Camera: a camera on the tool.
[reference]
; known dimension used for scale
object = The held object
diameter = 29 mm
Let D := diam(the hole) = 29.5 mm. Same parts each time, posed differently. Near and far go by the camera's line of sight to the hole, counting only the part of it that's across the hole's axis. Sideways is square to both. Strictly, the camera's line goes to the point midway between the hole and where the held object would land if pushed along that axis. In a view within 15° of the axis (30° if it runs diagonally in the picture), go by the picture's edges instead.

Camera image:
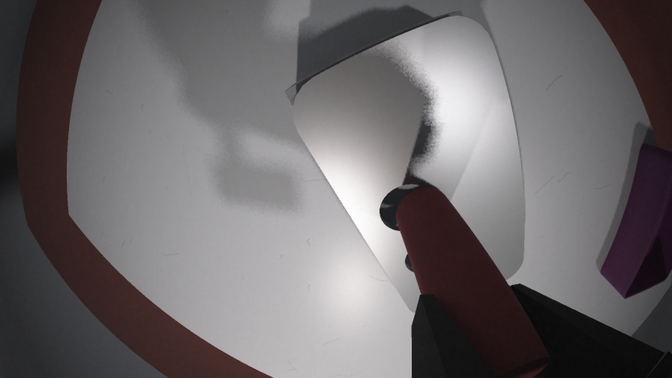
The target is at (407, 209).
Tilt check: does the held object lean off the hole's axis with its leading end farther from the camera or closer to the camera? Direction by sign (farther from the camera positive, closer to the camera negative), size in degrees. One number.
4

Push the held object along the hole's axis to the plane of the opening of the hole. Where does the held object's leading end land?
(421, 208)

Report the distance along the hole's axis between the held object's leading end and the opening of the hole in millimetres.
4 mm

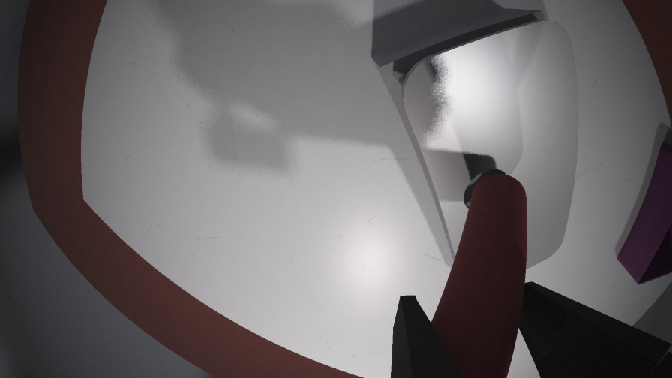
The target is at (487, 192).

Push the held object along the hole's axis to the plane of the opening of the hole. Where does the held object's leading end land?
(488, 183)

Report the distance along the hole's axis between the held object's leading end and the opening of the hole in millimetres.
14 mm

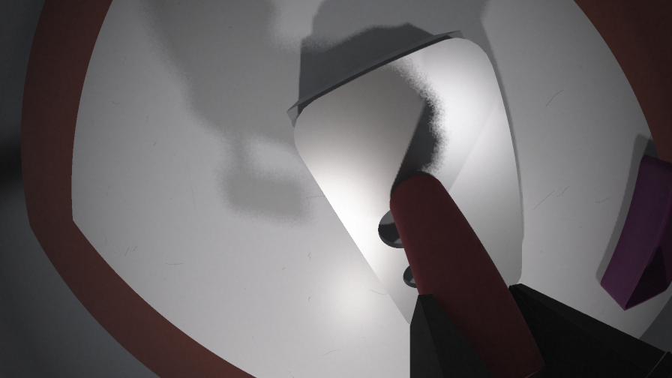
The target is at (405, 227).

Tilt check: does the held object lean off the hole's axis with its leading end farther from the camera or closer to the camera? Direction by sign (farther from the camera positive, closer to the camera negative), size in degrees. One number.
-7

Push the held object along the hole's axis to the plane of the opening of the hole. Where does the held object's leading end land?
(416, 198)

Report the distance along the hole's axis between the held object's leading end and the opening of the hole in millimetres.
2 mm

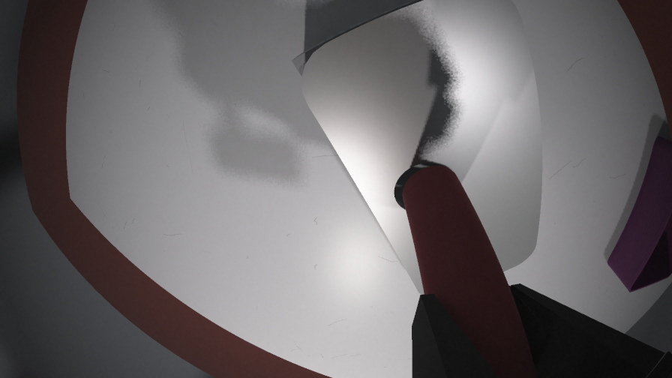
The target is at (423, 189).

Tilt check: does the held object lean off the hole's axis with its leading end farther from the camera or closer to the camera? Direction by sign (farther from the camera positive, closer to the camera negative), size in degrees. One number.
-2

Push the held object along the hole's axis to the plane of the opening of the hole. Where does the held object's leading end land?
(430, 189)

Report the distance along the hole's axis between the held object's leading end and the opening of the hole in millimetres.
1 mm

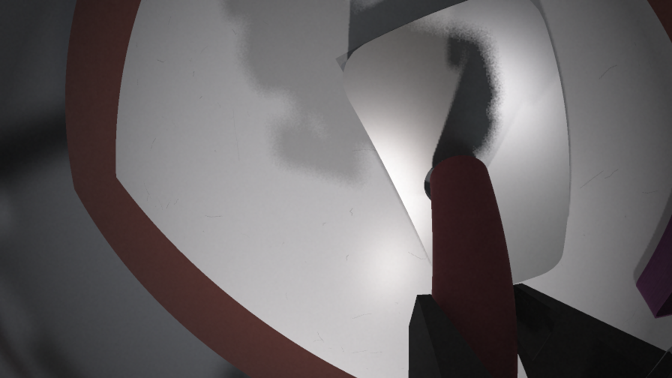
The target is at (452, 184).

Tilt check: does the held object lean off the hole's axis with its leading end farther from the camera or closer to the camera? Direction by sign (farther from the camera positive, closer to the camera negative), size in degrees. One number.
-10

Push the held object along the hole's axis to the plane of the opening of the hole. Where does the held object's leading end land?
(456, 171)

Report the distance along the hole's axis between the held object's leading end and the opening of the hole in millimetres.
7 mm

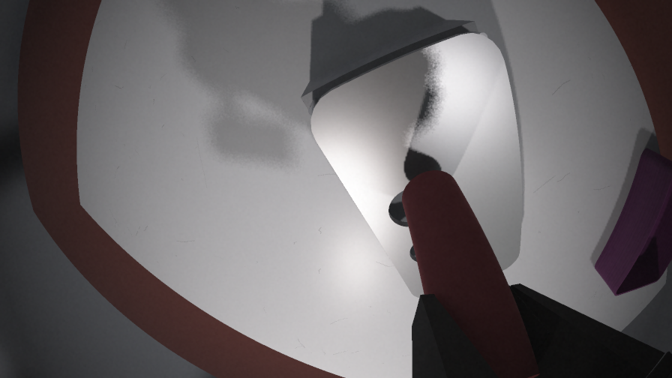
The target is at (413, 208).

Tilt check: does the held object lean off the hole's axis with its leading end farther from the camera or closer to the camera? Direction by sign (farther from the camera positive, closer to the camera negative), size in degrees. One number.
0

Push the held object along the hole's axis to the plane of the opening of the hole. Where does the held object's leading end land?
(424, 181)

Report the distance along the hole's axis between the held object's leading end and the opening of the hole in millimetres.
12 mm

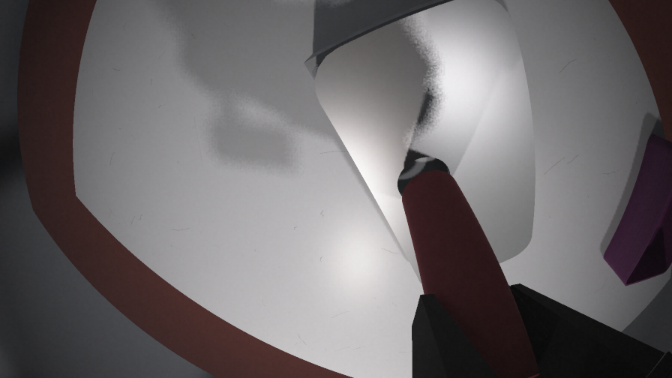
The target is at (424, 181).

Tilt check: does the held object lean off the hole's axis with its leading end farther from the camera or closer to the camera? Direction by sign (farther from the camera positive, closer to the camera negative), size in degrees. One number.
0

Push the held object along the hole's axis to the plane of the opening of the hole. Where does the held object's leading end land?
(424, 181)

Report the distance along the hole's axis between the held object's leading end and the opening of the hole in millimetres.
12 mm

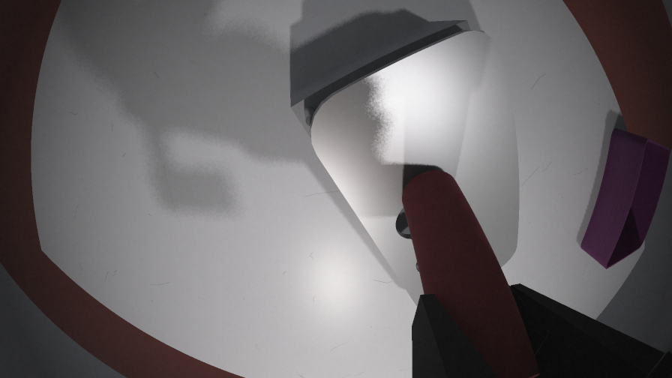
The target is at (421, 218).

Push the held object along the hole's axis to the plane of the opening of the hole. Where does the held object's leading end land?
(427, 192)

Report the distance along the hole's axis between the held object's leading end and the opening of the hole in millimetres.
3 mm
